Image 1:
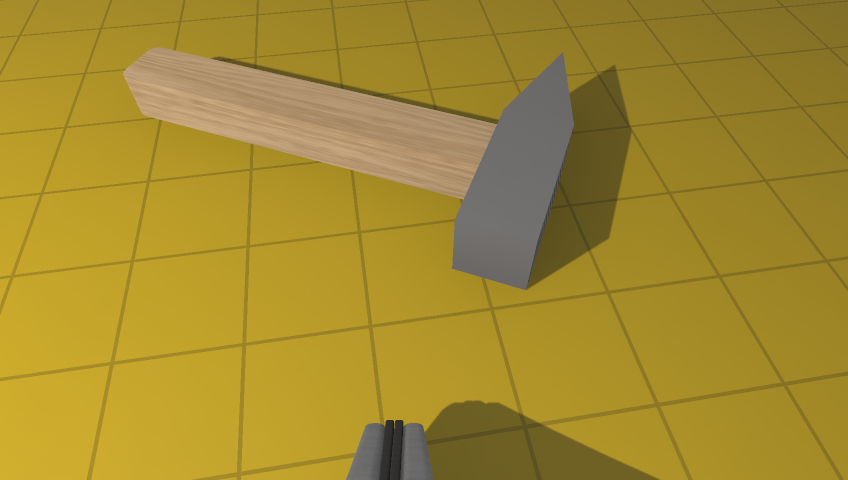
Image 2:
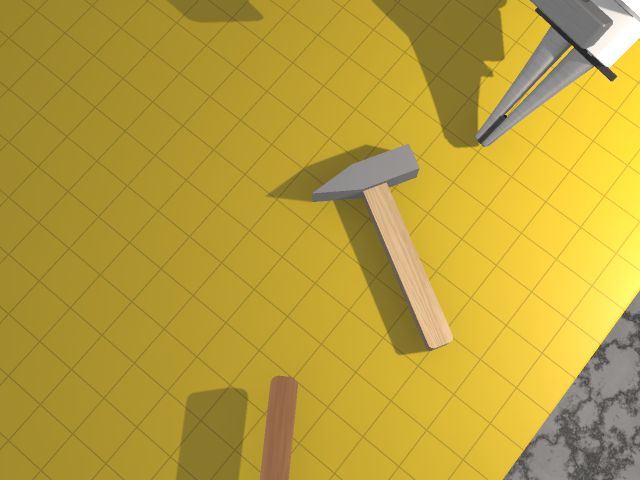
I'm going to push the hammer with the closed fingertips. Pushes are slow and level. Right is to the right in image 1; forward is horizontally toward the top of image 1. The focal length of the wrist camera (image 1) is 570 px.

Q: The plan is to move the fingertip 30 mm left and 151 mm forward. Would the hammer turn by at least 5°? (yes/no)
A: yes

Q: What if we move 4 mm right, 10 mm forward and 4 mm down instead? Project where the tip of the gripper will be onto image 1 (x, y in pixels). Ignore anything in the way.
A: (413, 416)

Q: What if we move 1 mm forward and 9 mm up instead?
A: (393, 431)
